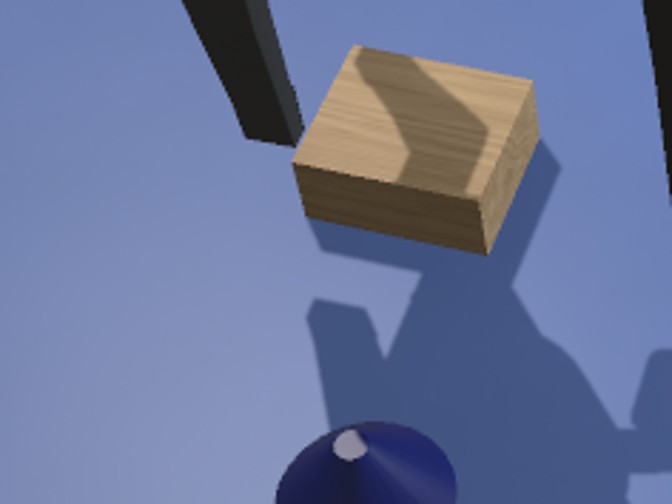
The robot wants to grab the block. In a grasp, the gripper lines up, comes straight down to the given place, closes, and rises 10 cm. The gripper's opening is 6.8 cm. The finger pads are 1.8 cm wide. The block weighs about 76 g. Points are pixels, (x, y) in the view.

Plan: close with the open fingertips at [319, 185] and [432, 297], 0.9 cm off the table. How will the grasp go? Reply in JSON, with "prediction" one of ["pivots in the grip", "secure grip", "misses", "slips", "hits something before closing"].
{"prediction": "hits something before closing"}
